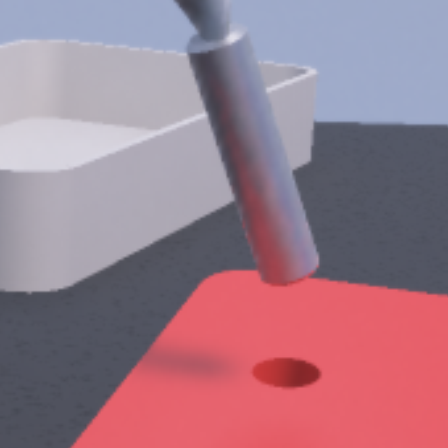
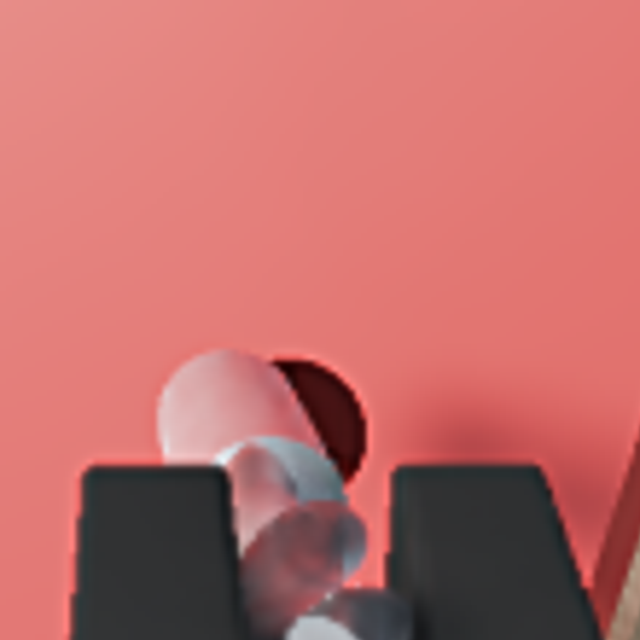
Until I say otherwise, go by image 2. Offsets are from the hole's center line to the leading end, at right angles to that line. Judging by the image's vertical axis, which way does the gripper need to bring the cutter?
Down
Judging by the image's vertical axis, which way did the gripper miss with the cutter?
Up
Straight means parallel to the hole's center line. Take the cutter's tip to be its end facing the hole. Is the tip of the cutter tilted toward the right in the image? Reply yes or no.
no
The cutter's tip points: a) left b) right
a
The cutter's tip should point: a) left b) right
b
